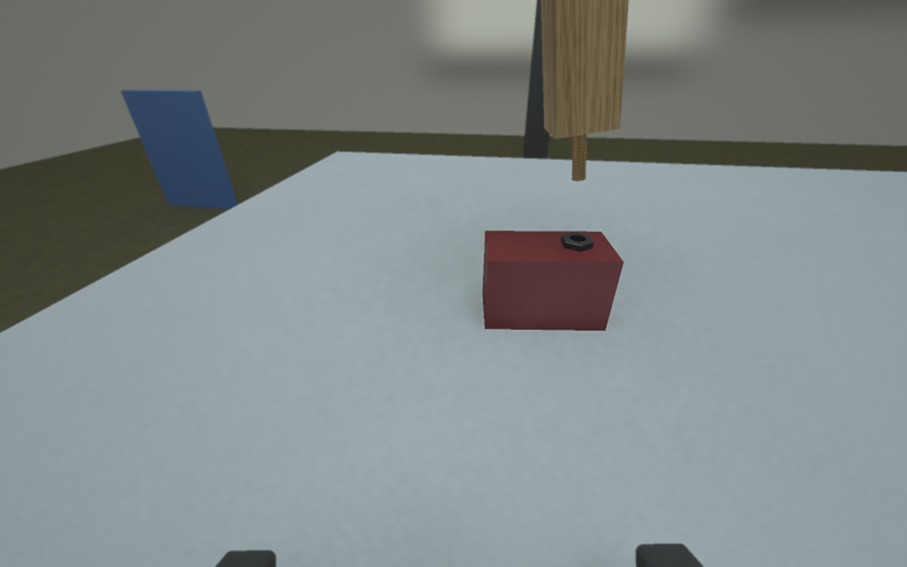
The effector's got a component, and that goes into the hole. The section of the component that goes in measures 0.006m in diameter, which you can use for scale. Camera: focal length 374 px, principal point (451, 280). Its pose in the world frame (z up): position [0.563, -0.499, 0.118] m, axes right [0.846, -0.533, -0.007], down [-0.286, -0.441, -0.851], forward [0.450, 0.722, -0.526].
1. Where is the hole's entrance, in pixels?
(577, 238)
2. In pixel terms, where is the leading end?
(578, 179)
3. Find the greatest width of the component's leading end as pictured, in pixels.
14
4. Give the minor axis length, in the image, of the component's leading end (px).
4
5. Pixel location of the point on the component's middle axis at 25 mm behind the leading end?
(579, 117)
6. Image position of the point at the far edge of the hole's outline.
(578, 234)
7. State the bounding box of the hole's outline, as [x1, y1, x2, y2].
[569, 234, 585, 241]
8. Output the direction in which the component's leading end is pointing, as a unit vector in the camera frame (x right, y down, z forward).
[0.16, 0.85, 0.51]
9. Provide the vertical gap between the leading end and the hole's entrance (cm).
2.77
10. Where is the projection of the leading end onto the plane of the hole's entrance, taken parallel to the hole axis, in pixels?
(568, 237)
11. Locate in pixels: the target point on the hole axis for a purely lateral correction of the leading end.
(588, 179)
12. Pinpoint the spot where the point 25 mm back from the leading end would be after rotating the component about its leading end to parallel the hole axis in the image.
(589, 116)
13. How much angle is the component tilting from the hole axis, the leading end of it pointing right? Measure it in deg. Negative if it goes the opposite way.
8.3
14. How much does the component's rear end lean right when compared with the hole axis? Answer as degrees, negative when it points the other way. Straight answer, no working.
-8.3
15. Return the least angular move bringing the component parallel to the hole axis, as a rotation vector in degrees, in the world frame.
[5, 7, 0]
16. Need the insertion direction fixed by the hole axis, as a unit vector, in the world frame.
[0.00, 0.00, -1.00]
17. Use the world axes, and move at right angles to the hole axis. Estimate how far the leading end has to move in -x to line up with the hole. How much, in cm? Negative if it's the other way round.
-0.31
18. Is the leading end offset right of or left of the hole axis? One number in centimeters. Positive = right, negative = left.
-0.40
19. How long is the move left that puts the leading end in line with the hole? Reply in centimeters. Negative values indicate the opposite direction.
-0.40
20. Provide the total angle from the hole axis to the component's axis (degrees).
8.5
